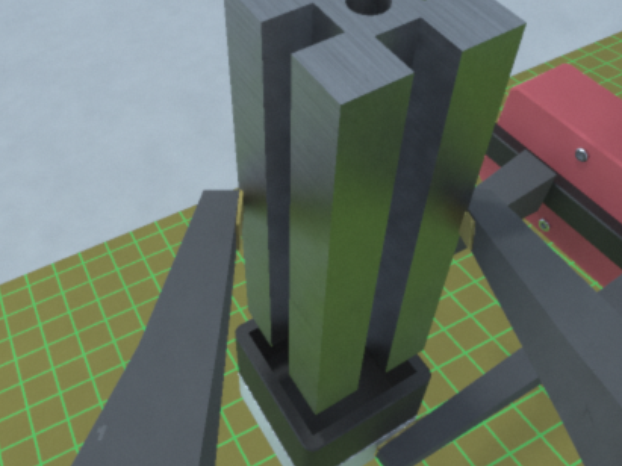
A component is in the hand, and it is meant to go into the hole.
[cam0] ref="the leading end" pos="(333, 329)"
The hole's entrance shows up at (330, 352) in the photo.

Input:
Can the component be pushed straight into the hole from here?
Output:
Yes. It's lined up and straight, so guide it straight in.
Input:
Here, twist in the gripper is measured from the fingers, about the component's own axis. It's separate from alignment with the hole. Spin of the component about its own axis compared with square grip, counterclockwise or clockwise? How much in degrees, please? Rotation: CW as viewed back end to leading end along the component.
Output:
Counterclockwise, 31°
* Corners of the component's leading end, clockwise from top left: (248, 310), (349, 256), (423, 349), (315, 414)
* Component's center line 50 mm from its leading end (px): (347, 198)
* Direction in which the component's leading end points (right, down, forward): [0.02, 0.67, 0.74]
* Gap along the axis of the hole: 11.3 mm
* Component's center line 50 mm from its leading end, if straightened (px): (349, 197)
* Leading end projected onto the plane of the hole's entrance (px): (331, 351)
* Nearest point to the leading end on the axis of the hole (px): (333, 329)
